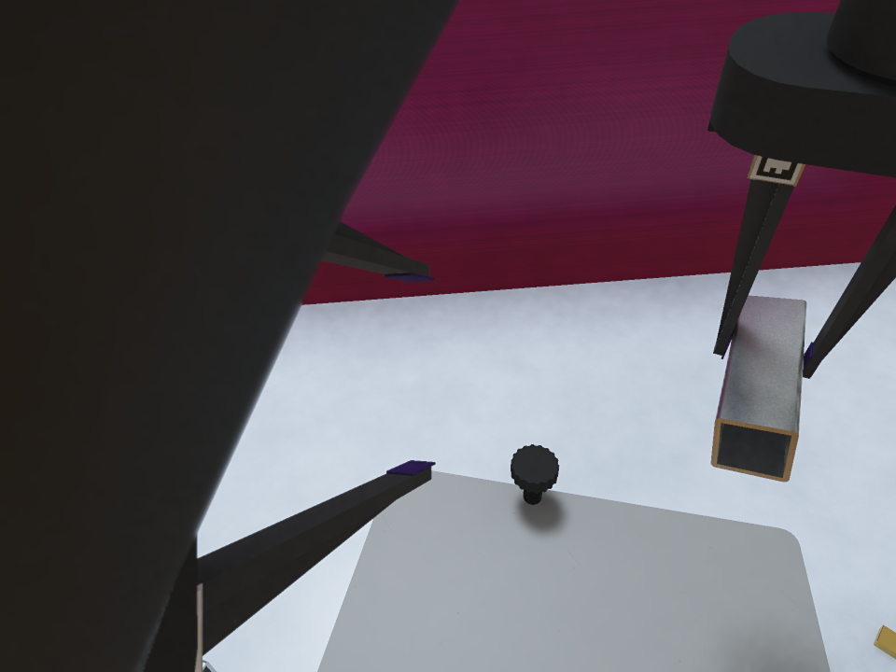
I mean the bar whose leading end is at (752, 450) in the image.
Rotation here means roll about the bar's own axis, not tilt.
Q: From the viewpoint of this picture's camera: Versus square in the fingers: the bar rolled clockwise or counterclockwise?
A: Counterclockwise
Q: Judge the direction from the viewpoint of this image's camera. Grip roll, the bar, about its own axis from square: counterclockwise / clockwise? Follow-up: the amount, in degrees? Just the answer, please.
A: 11° counterclockwise
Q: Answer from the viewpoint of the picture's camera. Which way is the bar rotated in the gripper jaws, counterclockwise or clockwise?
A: Counterclockwise
